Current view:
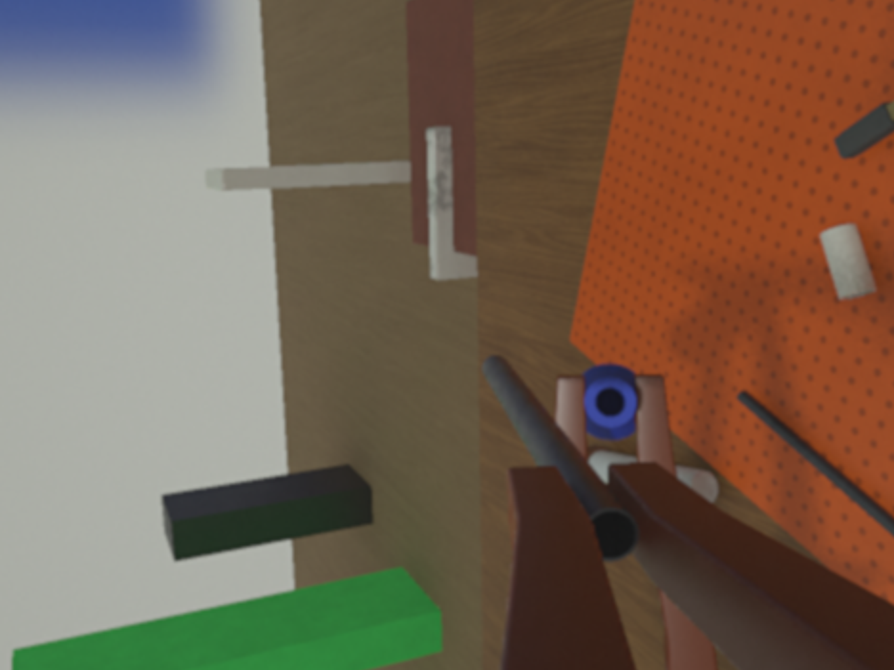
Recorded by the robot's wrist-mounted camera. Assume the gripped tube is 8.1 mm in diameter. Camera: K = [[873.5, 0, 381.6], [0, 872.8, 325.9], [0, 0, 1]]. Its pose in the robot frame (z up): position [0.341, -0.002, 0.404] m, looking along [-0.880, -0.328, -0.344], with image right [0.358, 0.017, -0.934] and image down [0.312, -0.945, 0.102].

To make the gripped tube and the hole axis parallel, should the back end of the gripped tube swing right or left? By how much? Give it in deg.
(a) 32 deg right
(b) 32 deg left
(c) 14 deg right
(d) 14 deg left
d
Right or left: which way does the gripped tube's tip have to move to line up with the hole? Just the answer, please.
right
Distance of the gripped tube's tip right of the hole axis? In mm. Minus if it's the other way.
-32.6
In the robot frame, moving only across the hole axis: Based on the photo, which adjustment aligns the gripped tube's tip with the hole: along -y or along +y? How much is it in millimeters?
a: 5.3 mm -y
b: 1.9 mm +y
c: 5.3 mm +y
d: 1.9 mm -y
a
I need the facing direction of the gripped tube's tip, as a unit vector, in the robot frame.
[-0.91, -0.20, -0.36]
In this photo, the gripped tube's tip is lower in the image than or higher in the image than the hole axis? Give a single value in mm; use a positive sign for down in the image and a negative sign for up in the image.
-10.0
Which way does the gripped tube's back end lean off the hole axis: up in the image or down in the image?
down
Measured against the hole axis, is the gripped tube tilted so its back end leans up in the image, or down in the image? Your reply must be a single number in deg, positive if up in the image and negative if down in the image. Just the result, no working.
-12
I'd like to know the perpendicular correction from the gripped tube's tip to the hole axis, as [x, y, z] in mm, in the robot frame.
[22.0, -5.3, -25.5]
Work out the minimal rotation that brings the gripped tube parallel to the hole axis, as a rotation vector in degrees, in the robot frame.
[-2, -14, 12]
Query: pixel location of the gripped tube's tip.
(495, 368)
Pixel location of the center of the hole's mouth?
(610, 402)
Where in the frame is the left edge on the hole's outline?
(594, 402)
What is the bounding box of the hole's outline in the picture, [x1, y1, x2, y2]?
[594, 387, 625, 417]
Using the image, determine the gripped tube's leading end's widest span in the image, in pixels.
27 px
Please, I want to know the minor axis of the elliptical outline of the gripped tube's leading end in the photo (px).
27 px
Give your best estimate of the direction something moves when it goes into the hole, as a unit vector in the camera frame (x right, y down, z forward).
[0.25, 0.08, 0.97]
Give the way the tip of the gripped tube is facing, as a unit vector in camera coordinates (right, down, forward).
[0.01, -0.13, 0.99]
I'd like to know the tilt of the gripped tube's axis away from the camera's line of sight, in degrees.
12 deg
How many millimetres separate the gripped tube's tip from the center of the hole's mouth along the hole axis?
Hard to tell when looking along the axis: roughly 0 to 25 mm. A look from the side would help.
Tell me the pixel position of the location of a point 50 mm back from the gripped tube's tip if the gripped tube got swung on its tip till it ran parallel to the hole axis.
(470, 361)
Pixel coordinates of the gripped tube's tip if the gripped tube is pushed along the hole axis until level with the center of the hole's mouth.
(496, 368)
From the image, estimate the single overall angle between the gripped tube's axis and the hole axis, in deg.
19 deg
